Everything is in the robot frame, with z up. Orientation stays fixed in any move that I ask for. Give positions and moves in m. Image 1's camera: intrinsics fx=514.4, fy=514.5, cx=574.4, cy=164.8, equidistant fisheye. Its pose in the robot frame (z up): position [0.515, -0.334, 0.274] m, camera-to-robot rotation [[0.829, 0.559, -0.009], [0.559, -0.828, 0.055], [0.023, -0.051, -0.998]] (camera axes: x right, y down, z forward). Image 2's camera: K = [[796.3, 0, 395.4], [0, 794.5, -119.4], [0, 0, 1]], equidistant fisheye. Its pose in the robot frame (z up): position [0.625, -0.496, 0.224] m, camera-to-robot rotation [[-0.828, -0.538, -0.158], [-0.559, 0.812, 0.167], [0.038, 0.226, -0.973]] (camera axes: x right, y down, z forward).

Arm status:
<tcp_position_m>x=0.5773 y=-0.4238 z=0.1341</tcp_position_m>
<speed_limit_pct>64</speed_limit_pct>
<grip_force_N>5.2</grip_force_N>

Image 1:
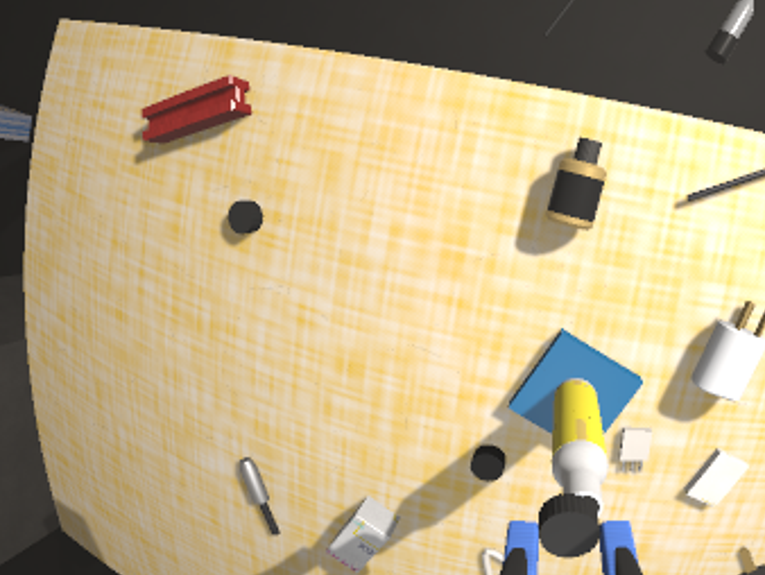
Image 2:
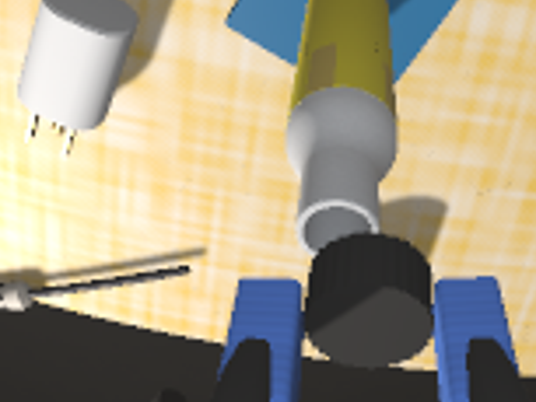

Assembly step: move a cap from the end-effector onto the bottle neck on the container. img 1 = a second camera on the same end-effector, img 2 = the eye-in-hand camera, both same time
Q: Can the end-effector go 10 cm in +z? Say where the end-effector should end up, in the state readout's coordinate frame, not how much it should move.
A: x=0.5773 y=-0.4238 z=0.2341

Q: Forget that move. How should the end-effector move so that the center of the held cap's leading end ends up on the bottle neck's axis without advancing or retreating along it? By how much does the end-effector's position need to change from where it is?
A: x=0.0057 y=0.0010 z=0.0000
